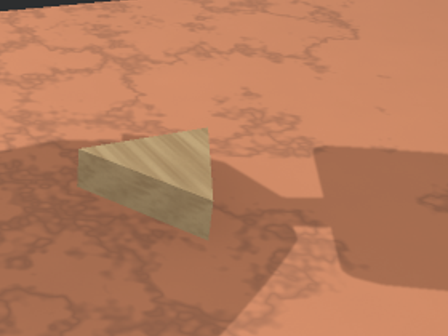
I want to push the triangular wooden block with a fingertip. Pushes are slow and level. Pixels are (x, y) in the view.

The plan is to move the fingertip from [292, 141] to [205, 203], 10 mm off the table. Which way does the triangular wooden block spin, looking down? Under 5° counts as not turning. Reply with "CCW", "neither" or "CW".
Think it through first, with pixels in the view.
In the view, it goes mostly left.
The center of mass is at [164, 176]. Projected to the push's height, it's at [165, 168].
The push's line passes below the center of mass.
Pushing left, below the center of mass, turns it clockwise.
Answer: CW
